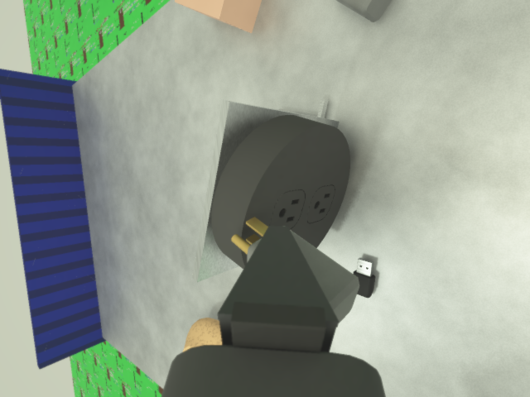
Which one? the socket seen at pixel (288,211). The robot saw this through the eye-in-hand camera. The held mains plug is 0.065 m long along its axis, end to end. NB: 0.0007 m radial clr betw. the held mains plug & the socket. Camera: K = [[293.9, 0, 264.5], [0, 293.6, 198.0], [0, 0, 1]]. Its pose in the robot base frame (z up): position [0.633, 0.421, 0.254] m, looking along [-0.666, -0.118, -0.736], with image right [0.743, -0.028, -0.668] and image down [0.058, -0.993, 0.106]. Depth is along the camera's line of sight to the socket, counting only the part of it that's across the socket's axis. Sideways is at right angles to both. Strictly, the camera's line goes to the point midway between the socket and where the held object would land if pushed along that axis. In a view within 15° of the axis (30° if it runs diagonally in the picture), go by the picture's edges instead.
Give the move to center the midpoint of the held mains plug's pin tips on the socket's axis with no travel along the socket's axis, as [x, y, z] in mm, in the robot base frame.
[1.9, 5.3, -41.1]

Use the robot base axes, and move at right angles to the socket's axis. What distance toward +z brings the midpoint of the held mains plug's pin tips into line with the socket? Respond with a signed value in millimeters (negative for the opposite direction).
-41.1

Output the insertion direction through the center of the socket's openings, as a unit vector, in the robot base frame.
[-0.94, 0.34, 0.00]

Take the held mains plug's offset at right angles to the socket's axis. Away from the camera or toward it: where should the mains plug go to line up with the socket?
Away from it

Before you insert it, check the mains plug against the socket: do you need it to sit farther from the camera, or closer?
Farther

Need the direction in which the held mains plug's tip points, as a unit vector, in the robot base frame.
[-0.92, 0.40, -0.02]

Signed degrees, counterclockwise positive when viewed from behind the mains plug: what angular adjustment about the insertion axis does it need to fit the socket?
-19

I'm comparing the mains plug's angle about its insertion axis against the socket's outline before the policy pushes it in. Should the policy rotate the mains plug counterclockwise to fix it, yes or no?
No.
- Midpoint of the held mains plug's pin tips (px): [242, 232]
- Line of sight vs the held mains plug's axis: 55°
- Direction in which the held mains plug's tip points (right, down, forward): [-0.68, -0.45, 0.58]
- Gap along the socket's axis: 1.8 mm
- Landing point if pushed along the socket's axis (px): [240, 231]
